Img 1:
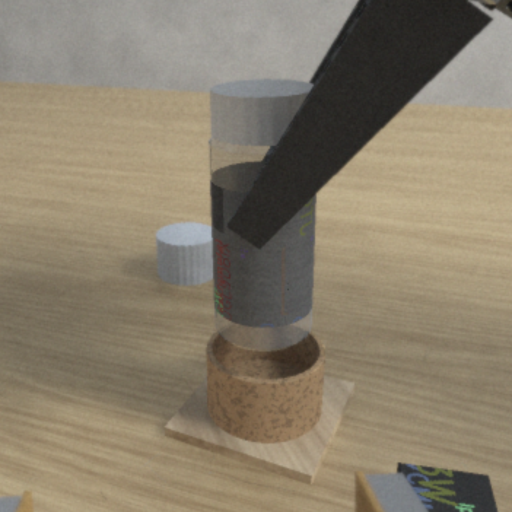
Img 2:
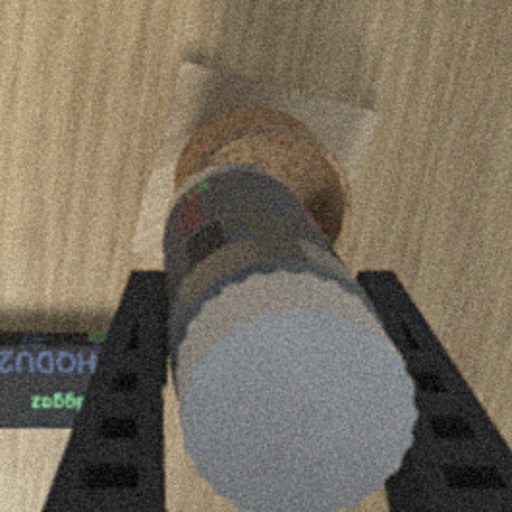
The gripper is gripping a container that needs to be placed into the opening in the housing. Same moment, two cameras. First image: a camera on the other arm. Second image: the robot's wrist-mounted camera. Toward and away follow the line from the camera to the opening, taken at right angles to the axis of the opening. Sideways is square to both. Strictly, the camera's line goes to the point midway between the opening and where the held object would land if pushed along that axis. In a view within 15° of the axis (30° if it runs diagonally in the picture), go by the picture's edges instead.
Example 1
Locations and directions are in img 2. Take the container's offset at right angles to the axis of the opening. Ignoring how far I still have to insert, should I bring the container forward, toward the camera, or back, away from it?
I should bring it back.

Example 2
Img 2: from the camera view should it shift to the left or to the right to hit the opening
to the right
